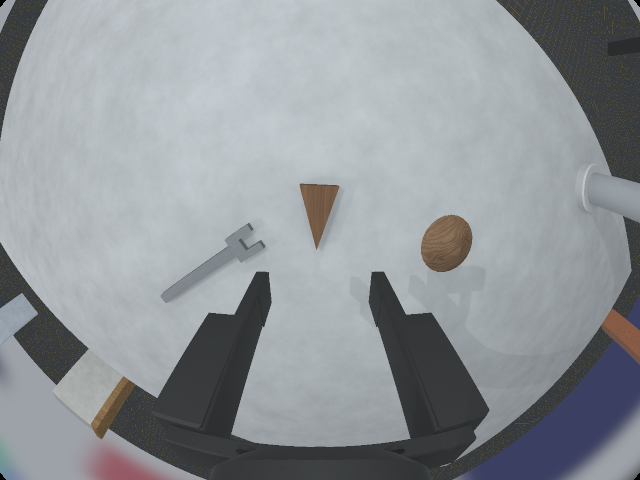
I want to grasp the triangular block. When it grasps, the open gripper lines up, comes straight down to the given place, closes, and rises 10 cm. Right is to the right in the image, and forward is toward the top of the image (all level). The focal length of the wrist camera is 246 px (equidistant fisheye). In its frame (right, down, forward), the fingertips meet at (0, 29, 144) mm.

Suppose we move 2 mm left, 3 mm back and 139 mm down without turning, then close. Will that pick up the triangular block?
Yes.

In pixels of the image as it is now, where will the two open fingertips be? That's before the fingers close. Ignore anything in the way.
(291, 228) and (345, 228)

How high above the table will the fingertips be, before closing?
3 mm

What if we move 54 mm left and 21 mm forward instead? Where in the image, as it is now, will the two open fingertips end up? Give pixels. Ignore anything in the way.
(185, 253) and (277, 255)

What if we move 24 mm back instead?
(273, 319) and (366, 319)

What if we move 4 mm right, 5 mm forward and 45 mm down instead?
(285, 252) and (364, 252)

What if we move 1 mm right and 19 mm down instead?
(276, 273) and (366, 273)
